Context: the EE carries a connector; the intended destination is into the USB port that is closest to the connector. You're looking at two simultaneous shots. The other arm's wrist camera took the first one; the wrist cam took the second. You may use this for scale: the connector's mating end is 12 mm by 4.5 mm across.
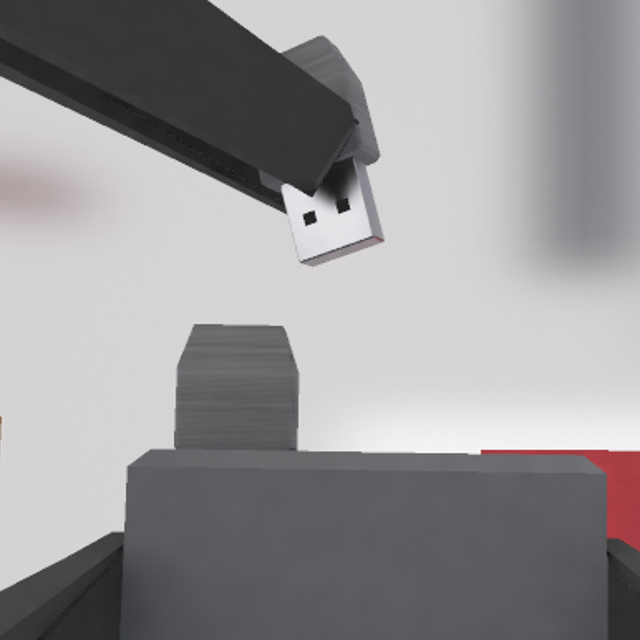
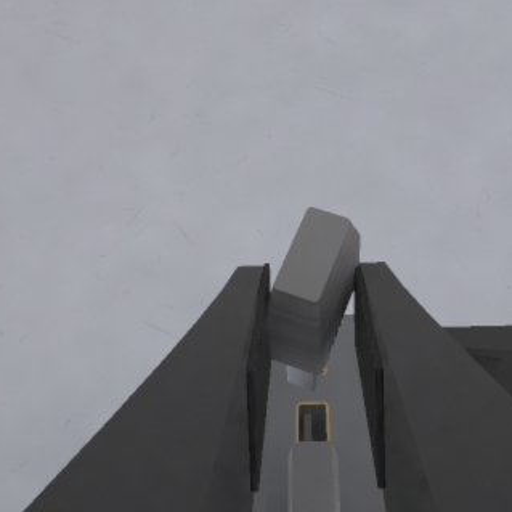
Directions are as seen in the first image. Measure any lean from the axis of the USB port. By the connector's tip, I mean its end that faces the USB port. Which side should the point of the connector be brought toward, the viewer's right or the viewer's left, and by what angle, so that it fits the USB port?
The viewer's left, 15°
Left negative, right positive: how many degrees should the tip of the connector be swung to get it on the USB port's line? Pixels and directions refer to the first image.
-15°
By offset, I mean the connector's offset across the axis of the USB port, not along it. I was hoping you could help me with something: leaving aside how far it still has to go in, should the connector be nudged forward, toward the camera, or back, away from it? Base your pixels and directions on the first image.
back
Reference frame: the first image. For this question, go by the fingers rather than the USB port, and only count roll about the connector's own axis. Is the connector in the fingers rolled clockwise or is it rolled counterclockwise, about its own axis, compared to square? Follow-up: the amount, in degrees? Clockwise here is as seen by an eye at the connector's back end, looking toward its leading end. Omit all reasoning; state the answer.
22 degrees clockwise
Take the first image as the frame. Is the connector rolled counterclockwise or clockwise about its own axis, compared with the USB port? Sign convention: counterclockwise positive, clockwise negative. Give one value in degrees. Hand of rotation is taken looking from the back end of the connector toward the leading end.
-22
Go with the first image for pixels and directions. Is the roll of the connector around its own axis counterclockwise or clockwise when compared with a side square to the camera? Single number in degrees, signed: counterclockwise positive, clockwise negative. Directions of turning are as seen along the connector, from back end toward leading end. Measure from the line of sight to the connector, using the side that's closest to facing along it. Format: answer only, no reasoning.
-20
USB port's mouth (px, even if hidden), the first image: (373, 455)
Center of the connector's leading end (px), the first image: (342, 252)
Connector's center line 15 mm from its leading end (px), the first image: (317, 154)
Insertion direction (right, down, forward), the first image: [-0.01, 1.00, -0.10]
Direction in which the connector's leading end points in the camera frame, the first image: [0.24, 0.97, -0.08]
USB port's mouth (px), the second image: (312, 434)
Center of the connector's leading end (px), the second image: (315, 351)
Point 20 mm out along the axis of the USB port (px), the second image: (309, 362)
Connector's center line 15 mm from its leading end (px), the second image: (314, 306)
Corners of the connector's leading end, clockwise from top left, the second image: (315, 312), (342, 321), (315, 392), (287, 382)
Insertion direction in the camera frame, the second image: [0.03, 0.80, 0.60]
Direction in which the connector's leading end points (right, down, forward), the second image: [0.02, 0.62, 0.79]
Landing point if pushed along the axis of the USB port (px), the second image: (319, 460)
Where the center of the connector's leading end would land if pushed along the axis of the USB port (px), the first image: (338, 454)
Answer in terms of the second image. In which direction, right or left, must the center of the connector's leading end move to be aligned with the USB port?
Left
